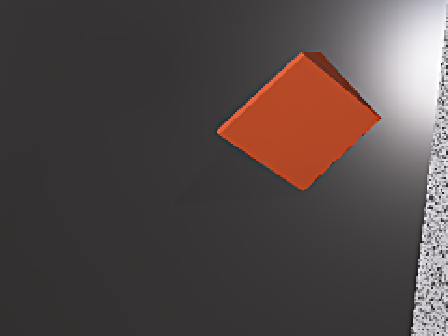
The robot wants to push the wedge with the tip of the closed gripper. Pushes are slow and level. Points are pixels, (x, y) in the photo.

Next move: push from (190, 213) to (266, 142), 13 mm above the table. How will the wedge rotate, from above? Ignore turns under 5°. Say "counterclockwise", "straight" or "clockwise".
straight
